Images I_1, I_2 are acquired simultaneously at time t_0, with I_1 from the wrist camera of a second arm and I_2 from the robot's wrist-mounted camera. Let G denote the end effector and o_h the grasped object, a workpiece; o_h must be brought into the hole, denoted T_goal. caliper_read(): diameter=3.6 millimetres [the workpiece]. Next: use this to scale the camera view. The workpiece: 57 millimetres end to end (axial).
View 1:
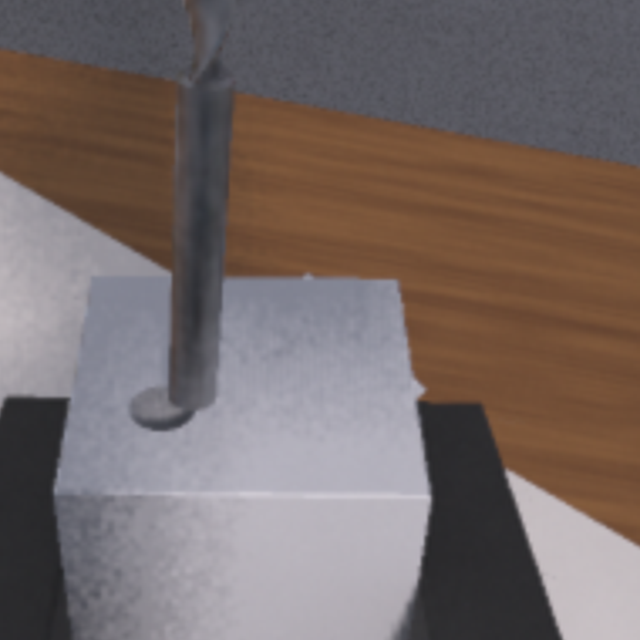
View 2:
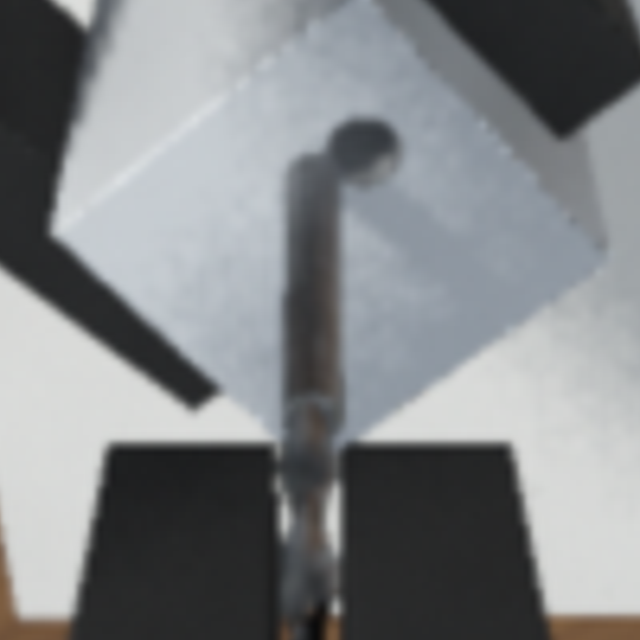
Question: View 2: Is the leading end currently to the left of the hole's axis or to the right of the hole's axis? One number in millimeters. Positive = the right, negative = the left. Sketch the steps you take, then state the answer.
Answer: Leading end at (313, 172), hole at (363, 152)
Gap along the axis ≈ 2.9 mm
Pushed straight in, it lands at (313, 151)
Its miss has a component of 50.3 px to the left
Scale that way ≈ 15.39 px/mm
Offset = 50.3 / 15.39 = 3.3 mm
=> -3.3
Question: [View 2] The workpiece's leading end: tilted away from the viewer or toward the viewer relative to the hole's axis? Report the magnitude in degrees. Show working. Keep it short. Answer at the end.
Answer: If it were straight, the workpiece would be seen about 29° from end-on
It's seen about 33° from end-on
Its tail end leans 33 - 29 = 4° away from the viewer, so its leading end points toward the viewer
=> toward, 4 degrees
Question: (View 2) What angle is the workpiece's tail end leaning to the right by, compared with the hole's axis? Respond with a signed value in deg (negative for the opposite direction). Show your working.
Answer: Leading end at (313, 172)
30 mm back along its center line: (312, 475)
If it were straight, that would be at (314, 444)
The difference has a component of 3.6 px to the left
At about 18.65 px/mm, that's 3.6 / 18.65 = 0.2 mm
Its tail end leans asin(0.2 / 30) = 0° that way
=> 0
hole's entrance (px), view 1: (162, 407)
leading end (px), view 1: (192, 399)
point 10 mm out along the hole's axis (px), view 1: (157, 304)
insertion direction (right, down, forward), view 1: [-0.01, 0.76, 0.65]
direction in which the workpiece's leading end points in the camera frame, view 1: [-0.06, 0.79, 0.61]
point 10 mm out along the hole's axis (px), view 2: (367, 229)
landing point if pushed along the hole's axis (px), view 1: (192, 428)
